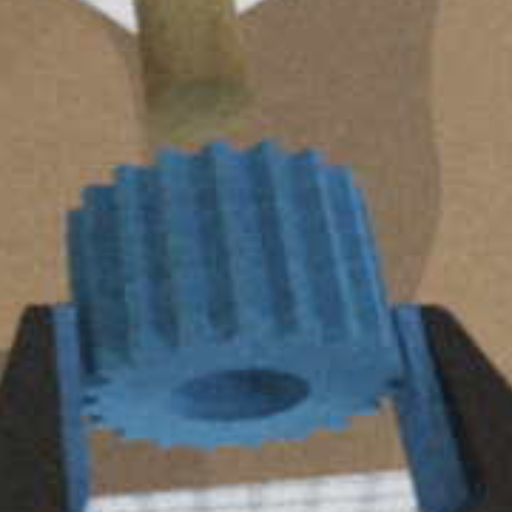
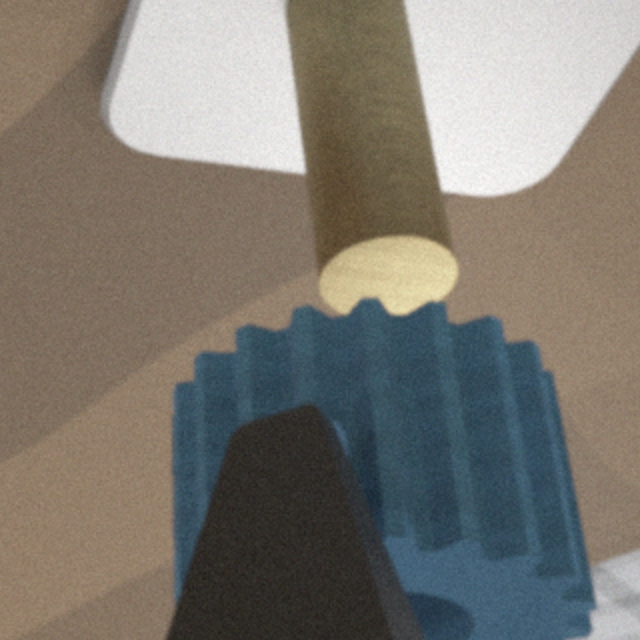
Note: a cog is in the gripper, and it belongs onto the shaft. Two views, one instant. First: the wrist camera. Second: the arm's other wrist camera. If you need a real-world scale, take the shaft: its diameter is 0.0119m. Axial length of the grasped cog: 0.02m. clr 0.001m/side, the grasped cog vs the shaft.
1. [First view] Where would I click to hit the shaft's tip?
(201, 110)
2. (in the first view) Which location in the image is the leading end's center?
(210, 219)
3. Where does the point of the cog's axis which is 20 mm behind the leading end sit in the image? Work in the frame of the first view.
(237, 395)
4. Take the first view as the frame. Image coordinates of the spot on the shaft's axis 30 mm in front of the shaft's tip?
(241, 359)
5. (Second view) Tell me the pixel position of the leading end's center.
(358, 405)
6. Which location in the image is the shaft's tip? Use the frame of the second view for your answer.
(387, 279)
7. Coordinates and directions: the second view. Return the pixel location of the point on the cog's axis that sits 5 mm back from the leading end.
(363, 457)
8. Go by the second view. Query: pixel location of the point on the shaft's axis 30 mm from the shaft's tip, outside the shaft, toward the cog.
(438, 593)
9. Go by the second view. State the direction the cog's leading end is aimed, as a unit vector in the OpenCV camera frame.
[0.04, -0.82, 0.57]
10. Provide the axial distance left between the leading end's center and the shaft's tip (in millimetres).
12 mm
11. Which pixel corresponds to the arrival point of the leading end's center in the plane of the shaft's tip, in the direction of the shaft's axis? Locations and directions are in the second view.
(343, 295)
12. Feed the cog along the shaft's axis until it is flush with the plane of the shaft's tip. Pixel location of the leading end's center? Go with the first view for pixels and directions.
(197, 133)
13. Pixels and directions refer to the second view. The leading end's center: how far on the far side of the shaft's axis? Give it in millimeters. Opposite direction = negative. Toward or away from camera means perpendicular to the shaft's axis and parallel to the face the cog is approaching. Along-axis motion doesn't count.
2
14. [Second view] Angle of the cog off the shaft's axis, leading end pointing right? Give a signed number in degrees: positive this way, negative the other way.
2
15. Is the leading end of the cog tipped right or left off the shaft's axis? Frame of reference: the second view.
Right
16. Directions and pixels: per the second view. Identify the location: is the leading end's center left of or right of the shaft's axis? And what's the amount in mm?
Left, 4 mm
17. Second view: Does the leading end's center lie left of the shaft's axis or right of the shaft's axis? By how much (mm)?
Left, 4 mm
